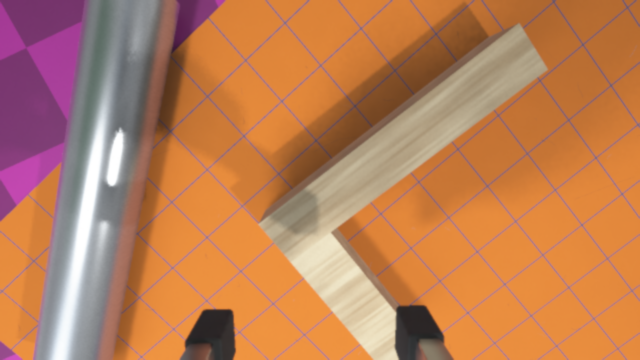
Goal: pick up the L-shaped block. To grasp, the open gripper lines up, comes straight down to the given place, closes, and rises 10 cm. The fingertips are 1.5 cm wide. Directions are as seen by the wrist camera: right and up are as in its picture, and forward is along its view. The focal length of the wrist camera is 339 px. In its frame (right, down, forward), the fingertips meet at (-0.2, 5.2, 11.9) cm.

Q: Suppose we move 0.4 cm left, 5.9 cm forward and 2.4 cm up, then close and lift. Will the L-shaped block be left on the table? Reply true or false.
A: false

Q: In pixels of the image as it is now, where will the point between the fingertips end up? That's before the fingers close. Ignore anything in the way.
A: (309, 235)
